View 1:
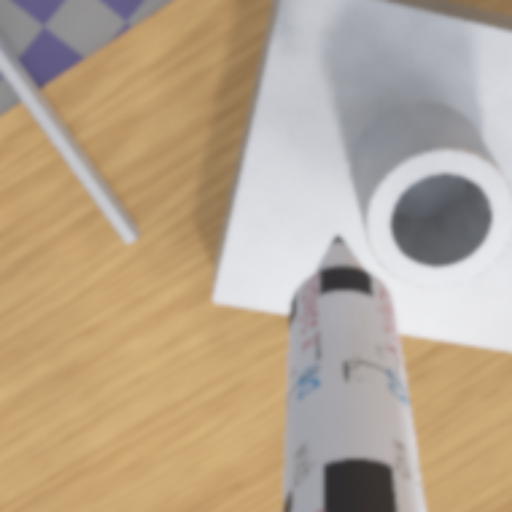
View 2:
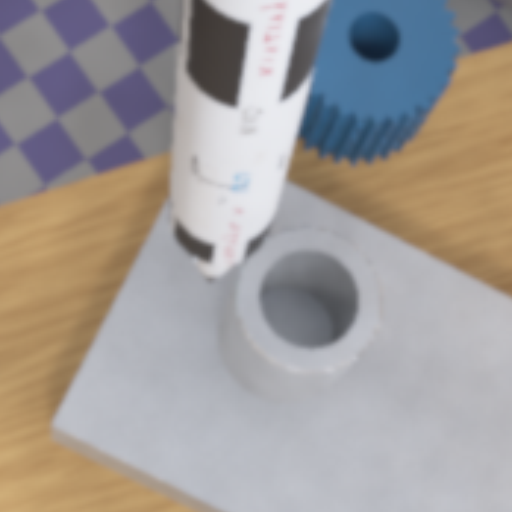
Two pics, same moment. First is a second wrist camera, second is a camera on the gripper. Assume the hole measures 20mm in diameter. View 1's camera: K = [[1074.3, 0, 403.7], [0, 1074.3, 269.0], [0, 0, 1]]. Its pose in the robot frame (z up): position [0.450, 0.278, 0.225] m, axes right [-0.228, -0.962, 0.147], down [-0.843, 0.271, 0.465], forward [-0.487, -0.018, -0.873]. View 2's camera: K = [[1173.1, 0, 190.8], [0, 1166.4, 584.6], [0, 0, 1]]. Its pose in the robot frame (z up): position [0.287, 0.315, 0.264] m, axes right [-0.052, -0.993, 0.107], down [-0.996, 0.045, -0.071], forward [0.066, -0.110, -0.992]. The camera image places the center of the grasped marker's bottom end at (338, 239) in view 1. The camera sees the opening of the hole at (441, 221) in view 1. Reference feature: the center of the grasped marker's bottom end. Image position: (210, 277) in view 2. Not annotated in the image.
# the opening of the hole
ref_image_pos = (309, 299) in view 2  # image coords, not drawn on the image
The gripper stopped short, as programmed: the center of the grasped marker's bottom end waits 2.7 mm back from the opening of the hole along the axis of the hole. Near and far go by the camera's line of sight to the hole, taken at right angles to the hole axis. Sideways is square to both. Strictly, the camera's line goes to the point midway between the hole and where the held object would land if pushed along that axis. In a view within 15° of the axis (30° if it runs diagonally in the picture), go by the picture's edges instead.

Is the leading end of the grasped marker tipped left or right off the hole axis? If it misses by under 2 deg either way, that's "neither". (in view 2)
Right

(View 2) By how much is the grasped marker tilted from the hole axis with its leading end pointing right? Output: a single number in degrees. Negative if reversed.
4
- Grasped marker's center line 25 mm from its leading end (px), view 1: (341, 303)
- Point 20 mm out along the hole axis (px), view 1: (462, 270)
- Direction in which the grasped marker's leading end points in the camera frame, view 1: [-0.08, -0.45, 0.89]
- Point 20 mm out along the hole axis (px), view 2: (332, 264)
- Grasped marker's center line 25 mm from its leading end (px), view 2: (219, 223)
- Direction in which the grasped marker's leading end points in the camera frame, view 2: [-0.04, 0.11, 0.99]
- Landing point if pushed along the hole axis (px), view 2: (208, 282)
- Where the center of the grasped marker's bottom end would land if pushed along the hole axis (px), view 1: (336, 232)
